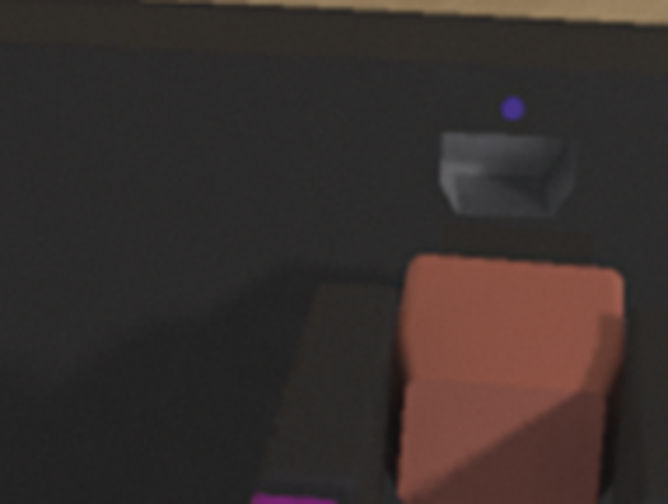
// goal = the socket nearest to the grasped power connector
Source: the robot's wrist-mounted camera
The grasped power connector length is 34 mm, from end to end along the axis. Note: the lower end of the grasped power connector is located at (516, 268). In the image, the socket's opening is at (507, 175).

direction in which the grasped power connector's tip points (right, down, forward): [-0.02, -0.19, 0.98]
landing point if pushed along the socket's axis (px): (503, 194)
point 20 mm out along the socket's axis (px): (521, 245)
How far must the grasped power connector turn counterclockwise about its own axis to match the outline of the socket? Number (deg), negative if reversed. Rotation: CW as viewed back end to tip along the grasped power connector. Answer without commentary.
0
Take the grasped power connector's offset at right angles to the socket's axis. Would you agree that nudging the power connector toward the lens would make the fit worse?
No
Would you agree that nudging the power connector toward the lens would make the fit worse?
No
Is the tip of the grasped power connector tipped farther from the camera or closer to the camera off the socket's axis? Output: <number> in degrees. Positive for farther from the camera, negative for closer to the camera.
-1
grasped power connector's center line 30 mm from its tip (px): (503, 420)
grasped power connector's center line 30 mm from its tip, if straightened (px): (542, 408)
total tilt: 6 degrees
